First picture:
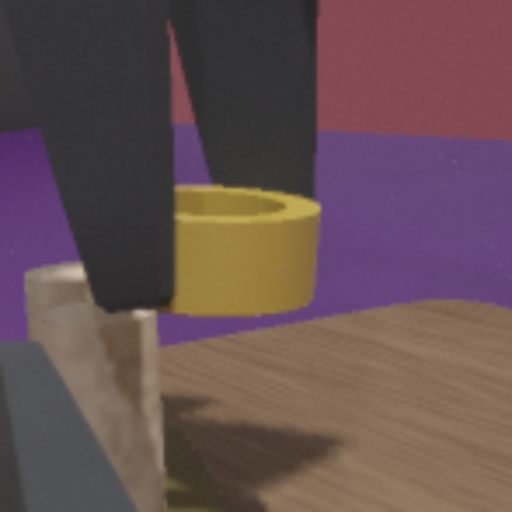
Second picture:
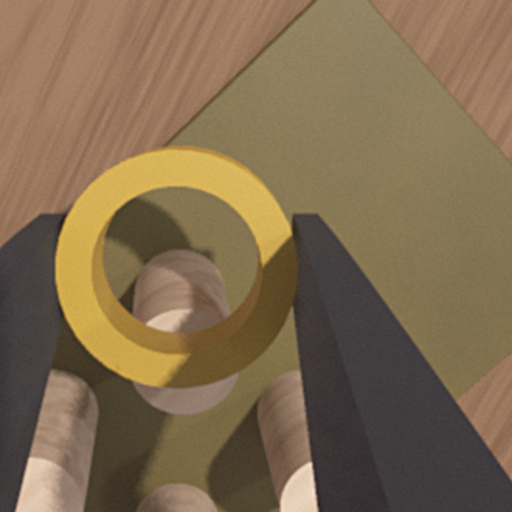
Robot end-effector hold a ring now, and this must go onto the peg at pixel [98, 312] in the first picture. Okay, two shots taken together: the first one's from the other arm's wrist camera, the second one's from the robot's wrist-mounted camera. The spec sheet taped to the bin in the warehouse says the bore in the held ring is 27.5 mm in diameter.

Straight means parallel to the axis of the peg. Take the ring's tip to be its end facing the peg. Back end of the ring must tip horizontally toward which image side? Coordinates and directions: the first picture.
Left

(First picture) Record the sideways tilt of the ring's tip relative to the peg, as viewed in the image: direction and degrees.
Left, 6°

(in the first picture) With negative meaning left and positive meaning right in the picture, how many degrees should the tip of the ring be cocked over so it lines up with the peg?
6°

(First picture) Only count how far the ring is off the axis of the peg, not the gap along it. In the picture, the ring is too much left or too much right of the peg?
Too much right

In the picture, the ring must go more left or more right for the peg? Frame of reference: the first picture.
More left

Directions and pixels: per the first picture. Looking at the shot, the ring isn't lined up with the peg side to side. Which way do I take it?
Left

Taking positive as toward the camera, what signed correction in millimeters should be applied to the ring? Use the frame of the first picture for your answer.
-12 mm
